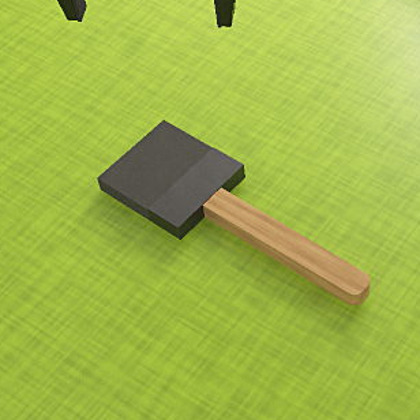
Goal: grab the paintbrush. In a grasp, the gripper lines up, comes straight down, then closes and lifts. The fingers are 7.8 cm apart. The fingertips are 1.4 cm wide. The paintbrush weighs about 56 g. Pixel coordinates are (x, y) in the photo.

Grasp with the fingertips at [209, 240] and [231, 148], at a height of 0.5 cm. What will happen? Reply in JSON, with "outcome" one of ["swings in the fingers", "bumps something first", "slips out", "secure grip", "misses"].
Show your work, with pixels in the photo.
Way in: clear.
The fingers overlap it by 0.8 cm from their tips.
Width at the pads: 5.4 cm
Once gripped, the pads press on it about 20° from head-on.
Weight: about 56 g
Center of mass: [210, 200], 1.0 cm horizontally from the middle of where it's gripped
The pads can hold that.
Answer: {"outcome": "secure grip"}
